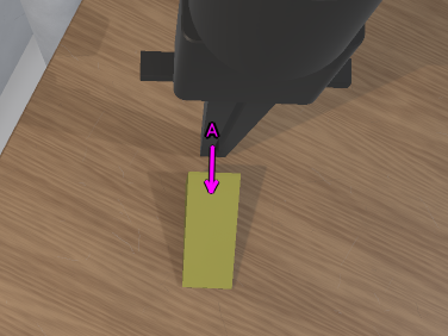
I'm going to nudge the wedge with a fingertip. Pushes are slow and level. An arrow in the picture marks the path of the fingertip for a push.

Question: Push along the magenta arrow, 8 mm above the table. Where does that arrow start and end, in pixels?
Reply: From [212, 147] to [211, 191]

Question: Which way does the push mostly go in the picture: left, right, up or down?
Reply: down

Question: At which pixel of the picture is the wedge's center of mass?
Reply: [210, 218]

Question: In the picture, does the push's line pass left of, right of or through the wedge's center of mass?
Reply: Through it

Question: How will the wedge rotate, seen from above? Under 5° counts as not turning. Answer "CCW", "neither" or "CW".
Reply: neither
